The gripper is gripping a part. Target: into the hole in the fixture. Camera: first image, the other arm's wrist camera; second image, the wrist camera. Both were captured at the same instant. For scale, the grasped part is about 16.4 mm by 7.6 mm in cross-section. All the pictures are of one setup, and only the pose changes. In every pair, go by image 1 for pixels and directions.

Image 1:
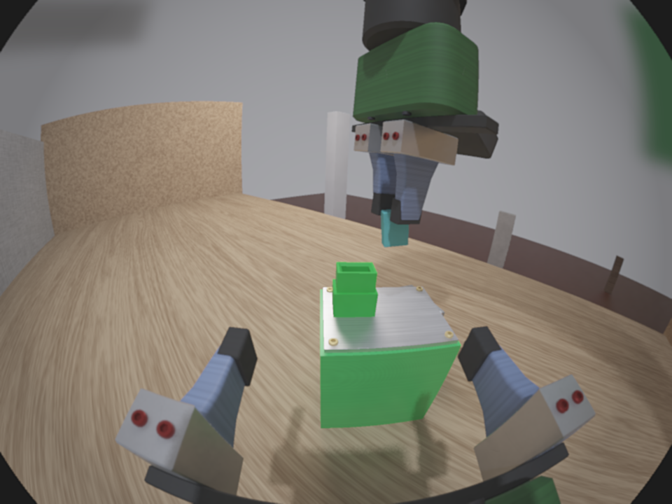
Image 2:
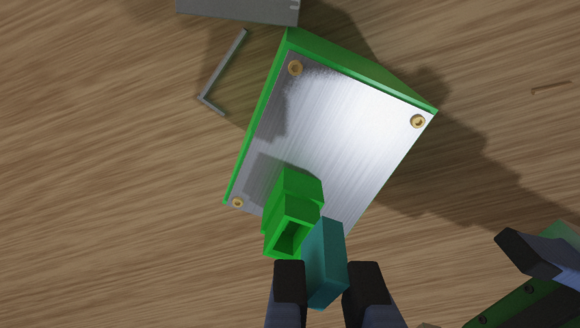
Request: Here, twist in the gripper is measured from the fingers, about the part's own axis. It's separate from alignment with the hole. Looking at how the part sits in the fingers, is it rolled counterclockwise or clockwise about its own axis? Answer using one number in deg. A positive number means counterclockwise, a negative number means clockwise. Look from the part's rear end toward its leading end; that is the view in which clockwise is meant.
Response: -22

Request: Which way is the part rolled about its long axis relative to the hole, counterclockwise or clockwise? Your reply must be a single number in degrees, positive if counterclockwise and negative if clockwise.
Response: 0

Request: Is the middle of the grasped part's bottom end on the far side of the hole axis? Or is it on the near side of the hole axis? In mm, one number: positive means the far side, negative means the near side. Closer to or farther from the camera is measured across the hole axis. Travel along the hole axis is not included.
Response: 5
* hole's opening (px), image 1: [356, 267]
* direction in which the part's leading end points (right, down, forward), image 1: [0.08, 0.92, 0.39]

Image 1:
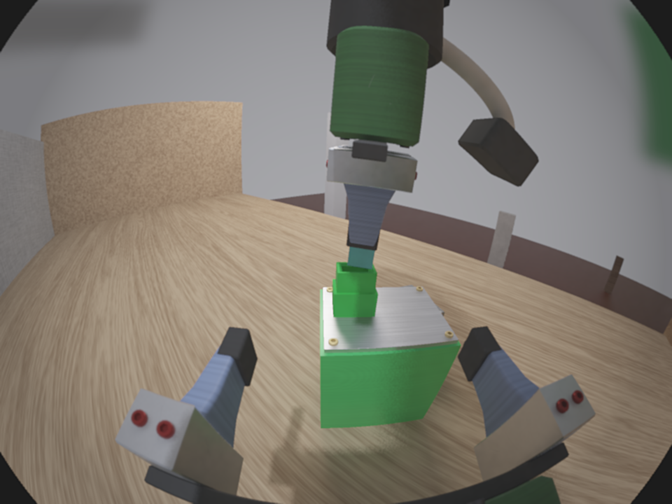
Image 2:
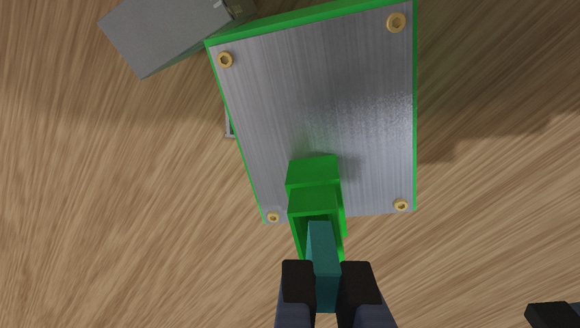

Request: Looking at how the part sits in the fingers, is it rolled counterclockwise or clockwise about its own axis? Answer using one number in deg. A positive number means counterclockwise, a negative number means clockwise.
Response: 0

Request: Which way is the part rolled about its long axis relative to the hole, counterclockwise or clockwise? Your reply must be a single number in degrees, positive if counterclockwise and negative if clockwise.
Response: -14

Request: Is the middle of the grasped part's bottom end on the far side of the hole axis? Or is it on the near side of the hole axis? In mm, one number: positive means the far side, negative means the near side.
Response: 0
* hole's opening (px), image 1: [356, 267]
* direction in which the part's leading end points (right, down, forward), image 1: [-0.08, 0.88, 0.48]

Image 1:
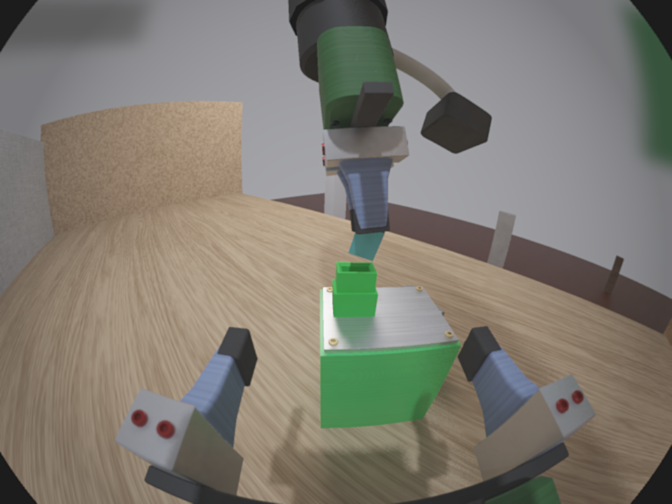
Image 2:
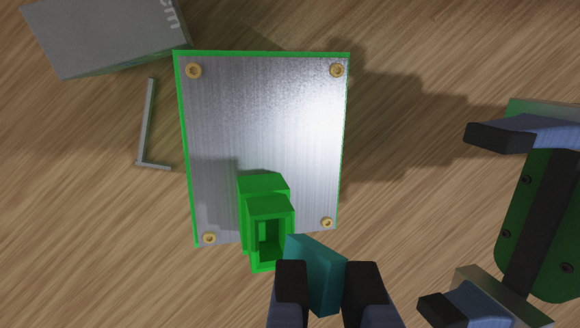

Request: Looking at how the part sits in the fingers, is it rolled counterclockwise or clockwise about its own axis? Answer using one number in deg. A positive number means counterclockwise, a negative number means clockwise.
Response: -9

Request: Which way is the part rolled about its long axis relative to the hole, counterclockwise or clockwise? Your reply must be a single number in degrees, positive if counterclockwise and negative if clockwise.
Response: -15

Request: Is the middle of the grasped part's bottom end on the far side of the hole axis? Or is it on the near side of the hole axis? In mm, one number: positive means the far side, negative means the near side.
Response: -4
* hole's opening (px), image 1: [356, 267]
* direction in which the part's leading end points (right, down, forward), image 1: [-0.22, 0.74, 0.63]

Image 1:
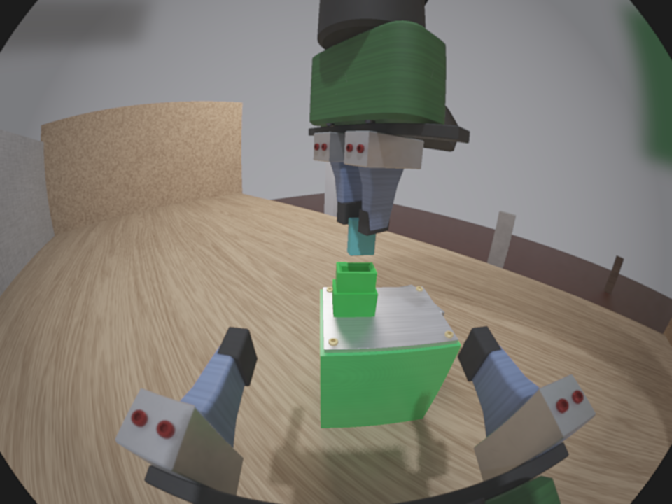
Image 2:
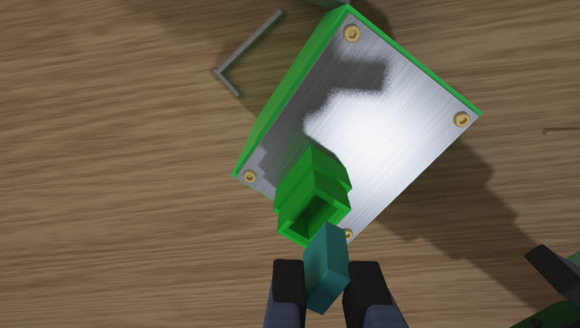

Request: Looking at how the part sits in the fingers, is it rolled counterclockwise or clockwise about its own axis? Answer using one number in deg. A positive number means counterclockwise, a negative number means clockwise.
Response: -25

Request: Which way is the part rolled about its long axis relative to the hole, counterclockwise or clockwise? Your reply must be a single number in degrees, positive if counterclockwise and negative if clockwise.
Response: 8

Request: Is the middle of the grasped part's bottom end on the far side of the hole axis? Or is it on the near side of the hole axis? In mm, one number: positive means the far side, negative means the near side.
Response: -2
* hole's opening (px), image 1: [356, 267]
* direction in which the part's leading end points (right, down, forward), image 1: [-0.03, 0.95, 0.31]

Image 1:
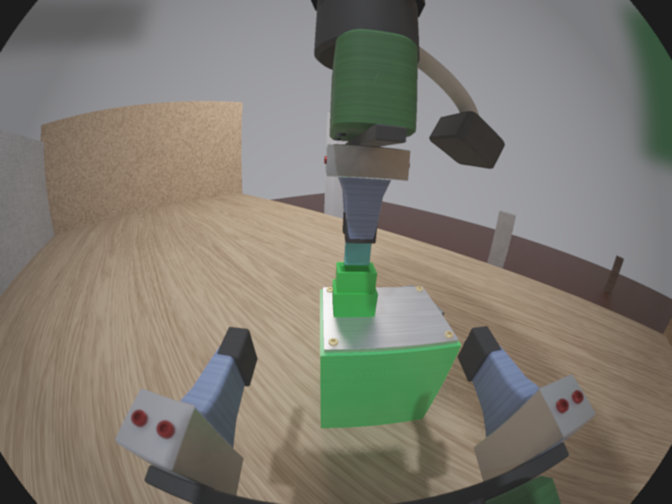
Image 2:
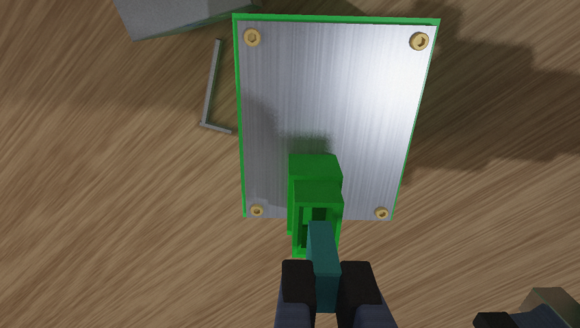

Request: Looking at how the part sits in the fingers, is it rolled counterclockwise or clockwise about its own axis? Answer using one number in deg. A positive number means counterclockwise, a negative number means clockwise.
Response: 0

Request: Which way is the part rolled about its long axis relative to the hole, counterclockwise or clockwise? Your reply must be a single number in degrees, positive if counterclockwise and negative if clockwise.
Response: 0

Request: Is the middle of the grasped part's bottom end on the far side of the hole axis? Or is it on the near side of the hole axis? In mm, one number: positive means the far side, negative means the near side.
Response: 0
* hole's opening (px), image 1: [356, 267]
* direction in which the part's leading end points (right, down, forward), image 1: [-0.04, 0.93, 0.38]
